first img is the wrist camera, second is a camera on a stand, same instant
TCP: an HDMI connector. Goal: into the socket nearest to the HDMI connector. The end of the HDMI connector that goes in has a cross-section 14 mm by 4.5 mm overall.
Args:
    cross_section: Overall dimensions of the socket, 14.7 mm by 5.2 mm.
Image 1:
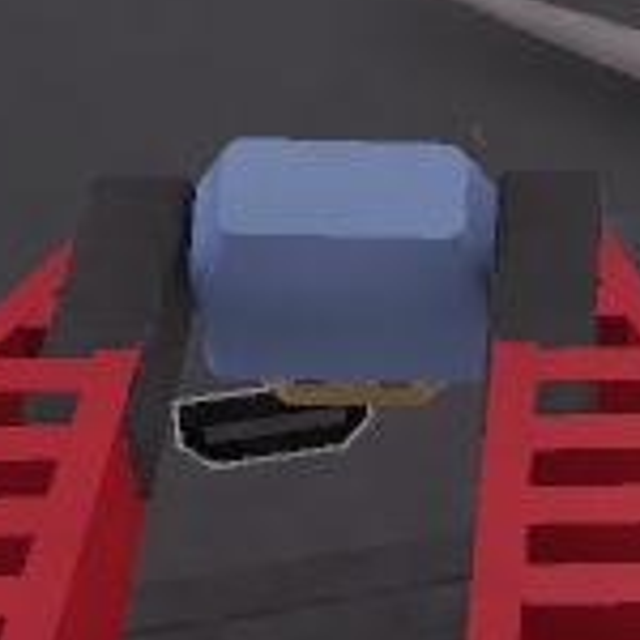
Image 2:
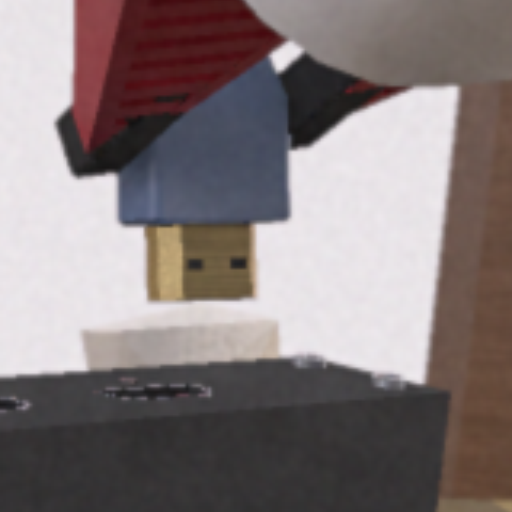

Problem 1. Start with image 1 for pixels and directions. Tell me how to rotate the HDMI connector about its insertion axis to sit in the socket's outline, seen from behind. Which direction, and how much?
Counterclockwise, 10 degrees
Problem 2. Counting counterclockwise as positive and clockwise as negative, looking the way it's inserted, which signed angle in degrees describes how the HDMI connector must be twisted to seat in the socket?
10°
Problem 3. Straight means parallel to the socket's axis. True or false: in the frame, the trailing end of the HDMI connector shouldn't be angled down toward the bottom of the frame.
False
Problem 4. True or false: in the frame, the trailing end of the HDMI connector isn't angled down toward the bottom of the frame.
True
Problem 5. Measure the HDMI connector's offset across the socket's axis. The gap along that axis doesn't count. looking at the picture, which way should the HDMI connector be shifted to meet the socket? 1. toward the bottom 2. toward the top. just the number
1
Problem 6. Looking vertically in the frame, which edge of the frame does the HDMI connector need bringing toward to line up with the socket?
The bottom edge
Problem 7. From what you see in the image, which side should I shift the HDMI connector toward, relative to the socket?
The left
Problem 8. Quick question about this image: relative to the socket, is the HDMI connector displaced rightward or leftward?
It's displaced rightward.
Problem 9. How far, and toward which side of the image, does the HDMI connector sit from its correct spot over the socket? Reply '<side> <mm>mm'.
right 6.3mm
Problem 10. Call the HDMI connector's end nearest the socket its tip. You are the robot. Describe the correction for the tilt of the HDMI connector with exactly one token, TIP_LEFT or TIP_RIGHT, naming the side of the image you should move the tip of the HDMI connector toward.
TIP_LEFT
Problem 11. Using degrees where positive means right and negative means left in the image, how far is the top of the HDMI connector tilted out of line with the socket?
-2°
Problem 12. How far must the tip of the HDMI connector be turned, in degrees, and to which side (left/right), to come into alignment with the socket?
2 degrees, left
